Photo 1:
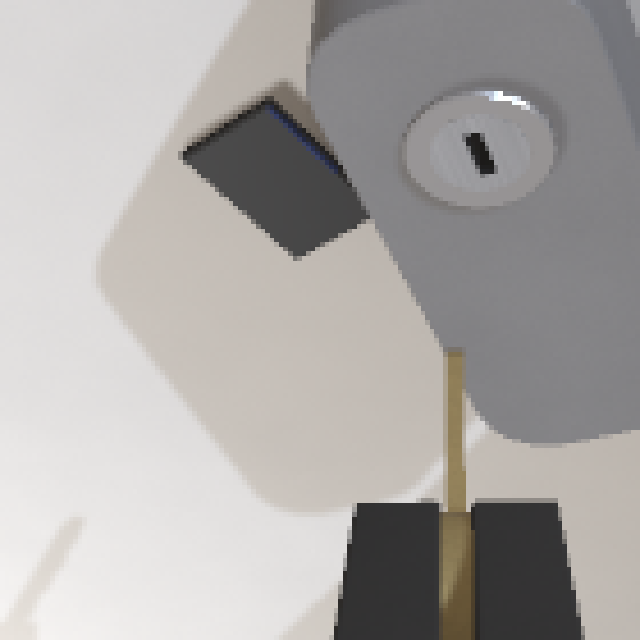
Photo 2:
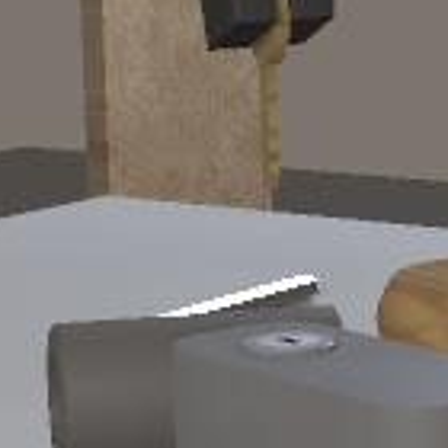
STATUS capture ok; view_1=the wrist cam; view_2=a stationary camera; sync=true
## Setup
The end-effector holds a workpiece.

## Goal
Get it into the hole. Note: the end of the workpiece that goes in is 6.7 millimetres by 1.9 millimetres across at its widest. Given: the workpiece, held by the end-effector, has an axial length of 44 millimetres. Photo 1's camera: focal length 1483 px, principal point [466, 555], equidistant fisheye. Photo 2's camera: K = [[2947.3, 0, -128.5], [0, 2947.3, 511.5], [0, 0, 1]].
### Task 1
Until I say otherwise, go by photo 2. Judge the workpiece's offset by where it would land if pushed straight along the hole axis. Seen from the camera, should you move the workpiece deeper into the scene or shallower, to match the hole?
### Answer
Deeper
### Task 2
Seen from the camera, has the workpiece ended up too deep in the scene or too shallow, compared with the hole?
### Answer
Too shallow
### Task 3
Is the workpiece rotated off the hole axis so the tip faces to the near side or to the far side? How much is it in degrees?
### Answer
0°
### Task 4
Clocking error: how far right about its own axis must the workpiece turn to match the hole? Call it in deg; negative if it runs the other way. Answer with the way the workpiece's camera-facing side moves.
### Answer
19
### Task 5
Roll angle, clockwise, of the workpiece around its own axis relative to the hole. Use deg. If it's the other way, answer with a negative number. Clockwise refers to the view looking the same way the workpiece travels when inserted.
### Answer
19
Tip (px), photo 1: [454, 355]
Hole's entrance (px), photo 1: [480, 153]
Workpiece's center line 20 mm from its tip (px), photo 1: [456, 497]
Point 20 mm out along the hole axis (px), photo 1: [483, 264]
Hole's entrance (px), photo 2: [288, 340]
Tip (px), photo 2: [271, 187]
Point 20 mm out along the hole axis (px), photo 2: [286, 243]
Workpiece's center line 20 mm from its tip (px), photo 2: [269, 87]
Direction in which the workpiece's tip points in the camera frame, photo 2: [0.06, 0.97, 0.25]
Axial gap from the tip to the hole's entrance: 31.8 mm
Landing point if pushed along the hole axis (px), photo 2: [275, 344]
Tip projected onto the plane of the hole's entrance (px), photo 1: [452, 169]
